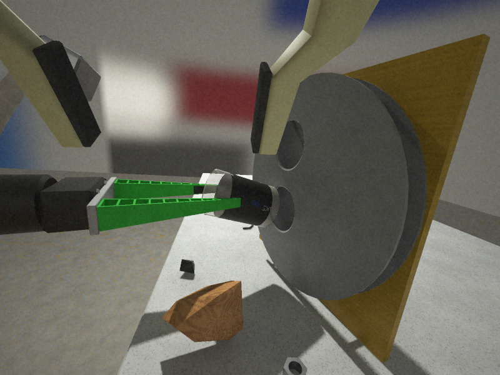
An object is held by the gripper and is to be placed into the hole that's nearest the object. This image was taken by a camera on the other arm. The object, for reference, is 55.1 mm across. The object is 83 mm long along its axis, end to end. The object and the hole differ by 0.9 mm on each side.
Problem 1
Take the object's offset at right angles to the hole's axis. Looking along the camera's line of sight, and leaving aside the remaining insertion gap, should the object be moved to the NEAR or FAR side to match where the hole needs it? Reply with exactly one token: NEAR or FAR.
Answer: NEAR

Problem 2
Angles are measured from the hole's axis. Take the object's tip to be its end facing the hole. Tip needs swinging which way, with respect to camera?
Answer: Toward the camera.

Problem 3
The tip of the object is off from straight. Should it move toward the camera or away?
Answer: toward

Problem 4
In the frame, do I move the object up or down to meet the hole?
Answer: down

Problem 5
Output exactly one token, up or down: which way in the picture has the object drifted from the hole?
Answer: up

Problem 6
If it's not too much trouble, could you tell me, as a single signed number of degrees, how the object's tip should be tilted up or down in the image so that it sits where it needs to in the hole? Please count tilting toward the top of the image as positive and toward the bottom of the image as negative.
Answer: +16°

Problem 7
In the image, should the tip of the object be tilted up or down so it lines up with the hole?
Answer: up

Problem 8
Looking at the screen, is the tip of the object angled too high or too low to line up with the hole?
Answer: Too low
